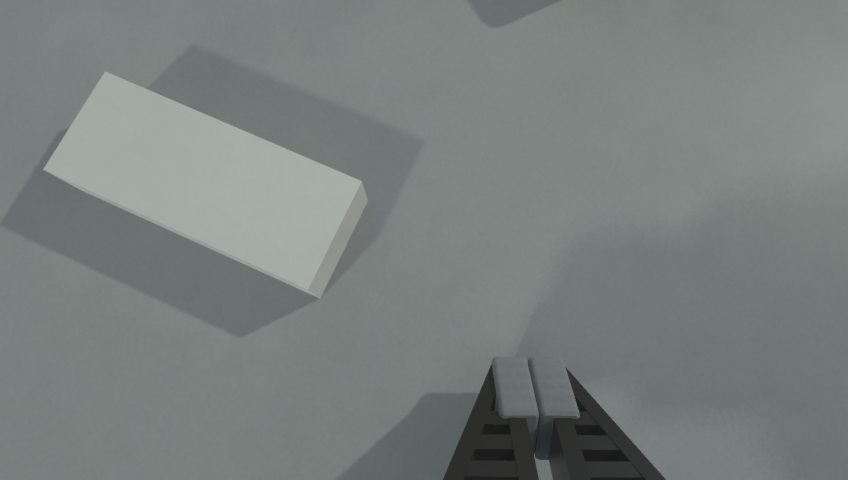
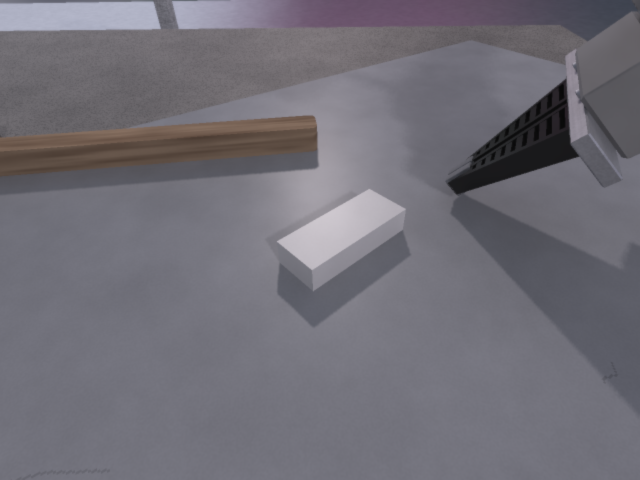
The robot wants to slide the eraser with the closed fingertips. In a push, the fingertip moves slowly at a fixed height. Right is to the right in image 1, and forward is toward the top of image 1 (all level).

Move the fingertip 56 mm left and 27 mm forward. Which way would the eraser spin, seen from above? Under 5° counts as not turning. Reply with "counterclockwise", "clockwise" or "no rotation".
clockwise

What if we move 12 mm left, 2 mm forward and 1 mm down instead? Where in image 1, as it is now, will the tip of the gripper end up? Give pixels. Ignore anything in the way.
[462, 367]
